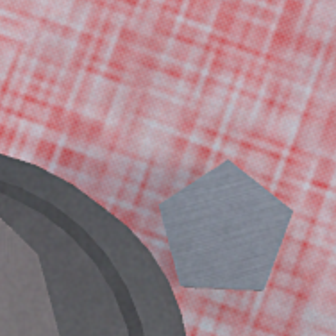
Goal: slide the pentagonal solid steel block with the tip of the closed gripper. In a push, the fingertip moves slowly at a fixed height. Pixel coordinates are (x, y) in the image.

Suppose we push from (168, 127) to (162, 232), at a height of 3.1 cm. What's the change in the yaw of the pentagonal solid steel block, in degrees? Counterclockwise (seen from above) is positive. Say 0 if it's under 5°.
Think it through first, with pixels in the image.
In the image, it goes mostly down.
The center of mass is at (225, 233).
The push's line passes left of the center of mass.
Pushing down, left of the center of mass, turns it counterclockwise.
Answer: 39
